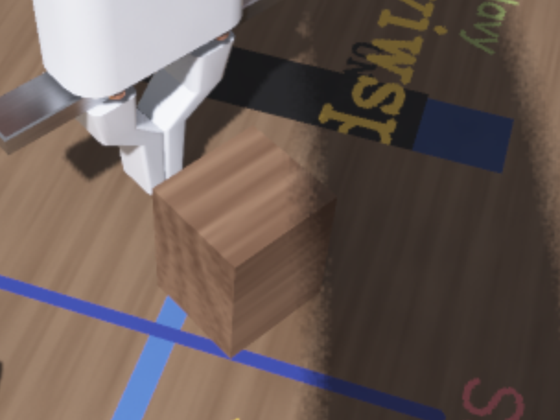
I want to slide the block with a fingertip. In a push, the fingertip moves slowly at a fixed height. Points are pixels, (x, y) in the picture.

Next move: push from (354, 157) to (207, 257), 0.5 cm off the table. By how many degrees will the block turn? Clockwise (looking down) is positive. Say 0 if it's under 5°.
-58

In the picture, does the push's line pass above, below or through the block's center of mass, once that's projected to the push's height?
Above it

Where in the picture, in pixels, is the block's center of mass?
(241, 243)

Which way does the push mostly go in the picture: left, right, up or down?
left
